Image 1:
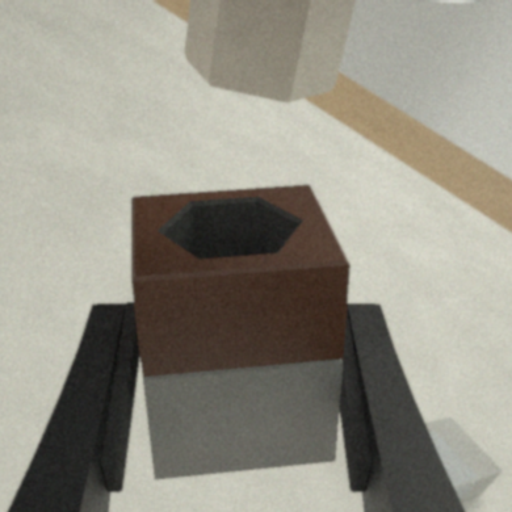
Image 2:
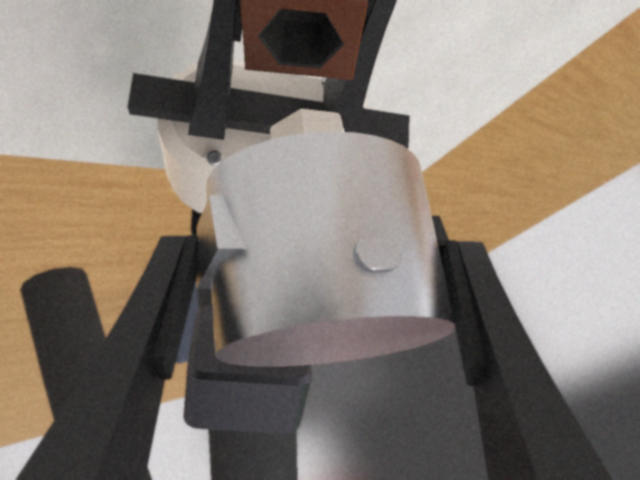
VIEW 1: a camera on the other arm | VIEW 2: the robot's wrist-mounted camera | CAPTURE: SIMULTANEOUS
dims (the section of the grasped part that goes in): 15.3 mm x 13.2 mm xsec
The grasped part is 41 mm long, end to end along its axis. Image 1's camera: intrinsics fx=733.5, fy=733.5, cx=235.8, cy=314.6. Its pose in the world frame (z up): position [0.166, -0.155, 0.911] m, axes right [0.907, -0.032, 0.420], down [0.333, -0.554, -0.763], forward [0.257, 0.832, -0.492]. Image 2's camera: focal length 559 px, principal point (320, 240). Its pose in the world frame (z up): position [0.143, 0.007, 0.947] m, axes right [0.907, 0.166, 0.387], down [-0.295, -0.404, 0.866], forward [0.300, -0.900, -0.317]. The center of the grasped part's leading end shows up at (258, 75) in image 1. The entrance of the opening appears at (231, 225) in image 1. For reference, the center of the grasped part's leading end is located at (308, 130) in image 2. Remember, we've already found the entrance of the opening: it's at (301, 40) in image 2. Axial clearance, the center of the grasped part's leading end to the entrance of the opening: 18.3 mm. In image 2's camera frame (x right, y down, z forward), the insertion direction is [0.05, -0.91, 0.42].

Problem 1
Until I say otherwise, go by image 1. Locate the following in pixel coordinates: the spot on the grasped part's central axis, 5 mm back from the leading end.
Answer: (267, 23)
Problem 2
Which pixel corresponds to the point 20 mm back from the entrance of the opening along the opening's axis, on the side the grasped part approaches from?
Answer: (226, 49)
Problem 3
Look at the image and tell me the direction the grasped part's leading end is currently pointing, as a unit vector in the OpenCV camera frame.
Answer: [-0.16, 0.81, 0.57]
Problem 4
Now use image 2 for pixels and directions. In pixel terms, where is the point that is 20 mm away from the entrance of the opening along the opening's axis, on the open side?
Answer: (294, 123)
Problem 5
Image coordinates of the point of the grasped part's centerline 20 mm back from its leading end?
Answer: (321, 225)
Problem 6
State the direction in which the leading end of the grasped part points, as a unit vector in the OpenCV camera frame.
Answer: [-0.12, -0.92, 0.36]
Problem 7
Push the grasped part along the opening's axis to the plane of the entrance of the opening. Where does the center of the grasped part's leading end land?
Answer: (313, 56)
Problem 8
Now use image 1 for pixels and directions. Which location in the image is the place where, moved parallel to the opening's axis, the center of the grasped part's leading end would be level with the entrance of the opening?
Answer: (258, 239)
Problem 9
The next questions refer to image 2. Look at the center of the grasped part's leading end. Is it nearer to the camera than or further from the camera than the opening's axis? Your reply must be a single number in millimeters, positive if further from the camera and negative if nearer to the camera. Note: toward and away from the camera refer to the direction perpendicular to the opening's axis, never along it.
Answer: 4.0
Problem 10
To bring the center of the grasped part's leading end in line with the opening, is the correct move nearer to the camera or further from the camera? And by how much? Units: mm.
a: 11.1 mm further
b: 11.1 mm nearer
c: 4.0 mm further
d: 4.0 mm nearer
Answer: d
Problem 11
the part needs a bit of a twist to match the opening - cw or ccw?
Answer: ccw
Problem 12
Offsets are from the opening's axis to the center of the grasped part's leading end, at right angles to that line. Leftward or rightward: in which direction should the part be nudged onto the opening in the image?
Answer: Leftward
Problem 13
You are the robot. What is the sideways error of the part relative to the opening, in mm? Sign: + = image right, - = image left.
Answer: +2.7 mm
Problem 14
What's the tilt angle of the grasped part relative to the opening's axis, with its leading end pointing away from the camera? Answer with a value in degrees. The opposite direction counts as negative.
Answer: -2.6
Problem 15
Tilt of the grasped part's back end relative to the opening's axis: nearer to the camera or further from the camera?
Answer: Further
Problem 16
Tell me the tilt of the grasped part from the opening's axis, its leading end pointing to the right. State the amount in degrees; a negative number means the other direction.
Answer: -10.3
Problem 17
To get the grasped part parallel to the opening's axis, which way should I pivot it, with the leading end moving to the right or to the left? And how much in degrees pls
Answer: Right, 10.3°
